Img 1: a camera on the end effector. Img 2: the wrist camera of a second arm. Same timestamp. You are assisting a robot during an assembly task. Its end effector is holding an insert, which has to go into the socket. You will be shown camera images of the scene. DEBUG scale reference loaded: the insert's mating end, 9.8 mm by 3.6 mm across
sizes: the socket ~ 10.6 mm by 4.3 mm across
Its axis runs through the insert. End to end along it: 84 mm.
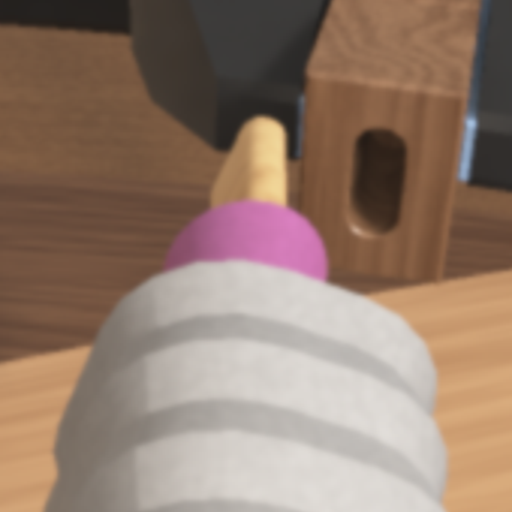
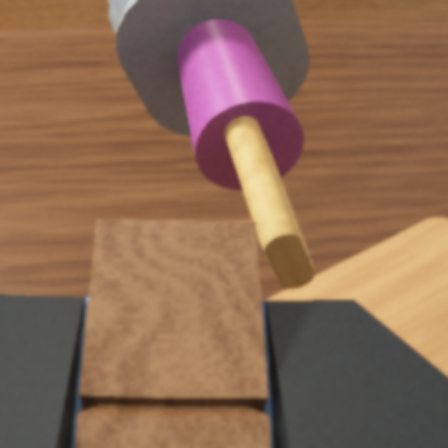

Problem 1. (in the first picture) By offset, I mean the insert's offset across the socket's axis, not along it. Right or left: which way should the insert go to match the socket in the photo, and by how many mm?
Right, 11 mm
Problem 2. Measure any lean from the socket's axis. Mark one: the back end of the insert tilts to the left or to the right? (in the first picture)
right
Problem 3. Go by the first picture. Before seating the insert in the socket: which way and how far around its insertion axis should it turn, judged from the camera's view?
counterclockwise 21.7°
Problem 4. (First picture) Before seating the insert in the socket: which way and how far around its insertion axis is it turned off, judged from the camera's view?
clockwise 21.7°
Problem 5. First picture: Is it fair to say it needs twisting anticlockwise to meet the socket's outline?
Yes
